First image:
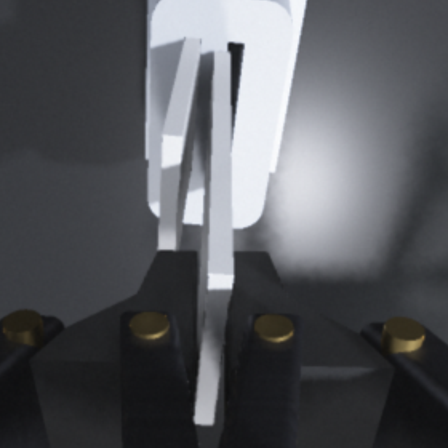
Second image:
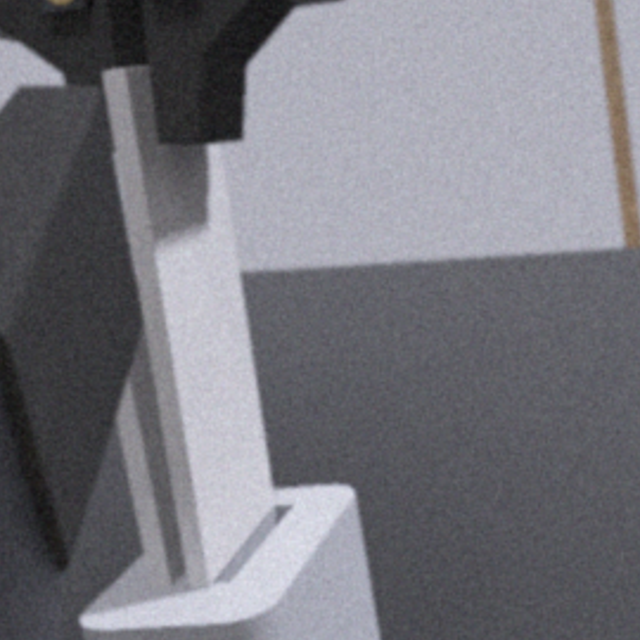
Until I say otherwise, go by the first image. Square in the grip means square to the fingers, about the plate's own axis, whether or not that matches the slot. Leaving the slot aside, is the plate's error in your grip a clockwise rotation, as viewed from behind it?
Yes
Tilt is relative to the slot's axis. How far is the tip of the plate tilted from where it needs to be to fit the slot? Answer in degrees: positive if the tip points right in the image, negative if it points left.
-2°
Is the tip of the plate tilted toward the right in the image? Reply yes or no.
no
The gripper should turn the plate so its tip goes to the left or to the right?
So the tip goes to the right.
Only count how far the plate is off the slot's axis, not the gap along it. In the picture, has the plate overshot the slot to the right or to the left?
It has overshot to the left.
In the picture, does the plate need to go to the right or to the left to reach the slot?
It needs to go to the right.
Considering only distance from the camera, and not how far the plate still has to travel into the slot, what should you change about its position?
Move it closer to the camera
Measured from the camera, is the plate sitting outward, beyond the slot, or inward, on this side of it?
Outward
